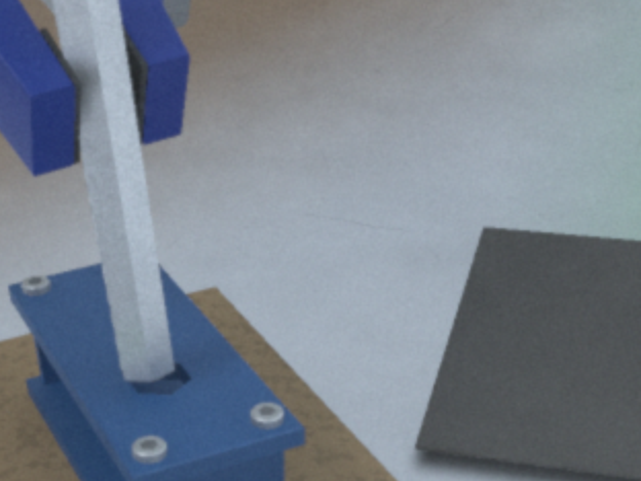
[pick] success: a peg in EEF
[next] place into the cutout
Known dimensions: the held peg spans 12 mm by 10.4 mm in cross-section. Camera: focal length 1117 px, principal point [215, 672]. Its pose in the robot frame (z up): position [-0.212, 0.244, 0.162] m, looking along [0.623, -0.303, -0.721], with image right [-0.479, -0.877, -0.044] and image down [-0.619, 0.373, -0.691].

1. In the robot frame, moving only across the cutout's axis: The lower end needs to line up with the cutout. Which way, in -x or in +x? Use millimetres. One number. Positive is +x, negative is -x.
-0.3

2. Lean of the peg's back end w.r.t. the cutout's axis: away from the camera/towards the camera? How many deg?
away, 5 deg

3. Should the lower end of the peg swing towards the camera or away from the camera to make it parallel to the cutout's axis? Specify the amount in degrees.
away, 5 deg

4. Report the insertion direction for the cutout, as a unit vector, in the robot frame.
[0.00, 0.00, -1.00]

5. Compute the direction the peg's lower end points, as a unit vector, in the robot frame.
[-0.10, -0.03, -0.99]

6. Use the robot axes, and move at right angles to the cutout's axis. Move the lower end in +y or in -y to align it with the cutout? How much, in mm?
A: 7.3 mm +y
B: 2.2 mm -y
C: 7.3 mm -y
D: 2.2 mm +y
B

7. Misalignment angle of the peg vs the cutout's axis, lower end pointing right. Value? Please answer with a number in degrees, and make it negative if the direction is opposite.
4

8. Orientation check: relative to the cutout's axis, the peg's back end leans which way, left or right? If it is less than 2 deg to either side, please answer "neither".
left

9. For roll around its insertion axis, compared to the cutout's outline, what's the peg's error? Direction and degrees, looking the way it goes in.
Clockwise 12°

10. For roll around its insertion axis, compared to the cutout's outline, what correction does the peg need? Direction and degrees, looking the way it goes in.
Counterclockwise 12°

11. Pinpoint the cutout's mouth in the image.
[159, 378]

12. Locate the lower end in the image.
[148, 371]

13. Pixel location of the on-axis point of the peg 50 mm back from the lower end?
[103, 110]

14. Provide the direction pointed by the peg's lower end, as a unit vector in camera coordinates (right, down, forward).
[0.12, 0.74, 0.66]

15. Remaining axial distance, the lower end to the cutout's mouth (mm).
2.1 mm

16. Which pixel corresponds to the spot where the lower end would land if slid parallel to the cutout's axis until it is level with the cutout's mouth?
[148, 380]
